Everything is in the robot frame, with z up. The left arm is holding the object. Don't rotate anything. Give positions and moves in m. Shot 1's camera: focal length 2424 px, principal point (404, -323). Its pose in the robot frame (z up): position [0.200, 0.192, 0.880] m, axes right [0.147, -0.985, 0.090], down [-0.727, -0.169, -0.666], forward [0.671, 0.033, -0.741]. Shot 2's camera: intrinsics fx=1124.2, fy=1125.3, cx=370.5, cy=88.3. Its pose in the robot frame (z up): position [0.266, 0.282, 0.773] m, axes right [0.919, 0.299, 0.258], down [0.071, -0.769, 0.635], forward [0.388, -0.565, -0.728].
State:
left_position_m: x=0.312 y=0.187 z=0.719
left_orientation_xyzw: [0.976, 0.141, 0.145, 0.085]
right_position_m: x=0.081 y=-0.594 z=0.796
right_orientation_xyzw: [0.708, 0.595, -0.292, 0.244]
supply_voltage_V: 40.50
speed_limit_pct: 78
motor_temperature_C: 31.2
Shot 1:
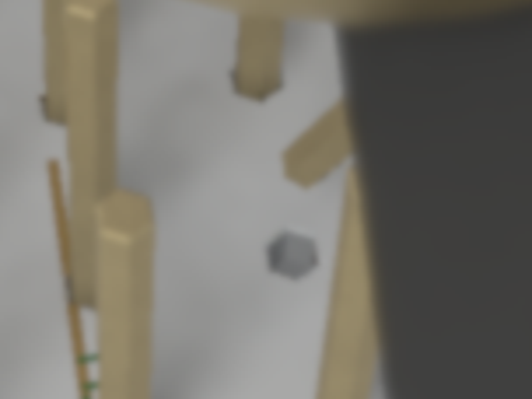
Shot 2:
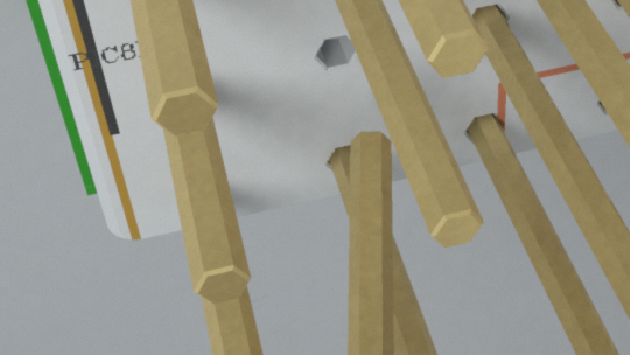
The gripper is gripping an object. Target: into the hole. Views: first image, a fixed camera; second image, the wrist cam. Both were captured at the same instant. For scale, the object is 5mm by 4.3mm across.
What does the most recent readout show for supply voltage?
40.50 V
